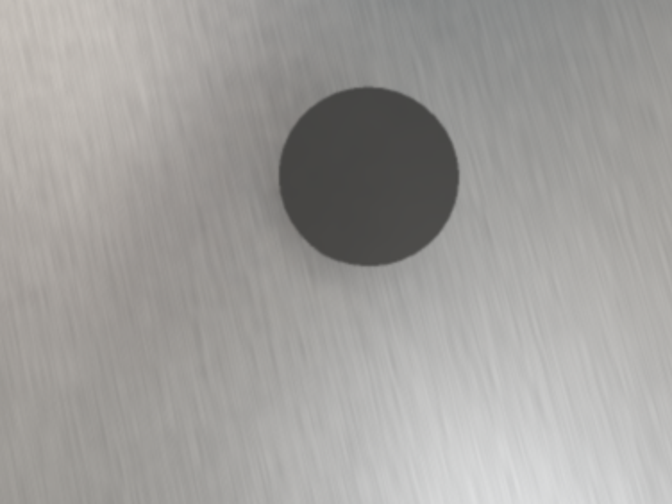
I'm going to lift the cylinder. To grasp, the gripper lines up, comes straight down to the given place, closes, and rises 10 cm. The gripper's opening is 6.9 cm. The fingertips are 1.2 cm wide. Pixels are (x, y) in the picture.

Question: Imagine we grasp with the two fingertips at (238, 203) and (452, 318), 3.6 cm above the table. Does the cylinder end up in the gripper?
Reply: No
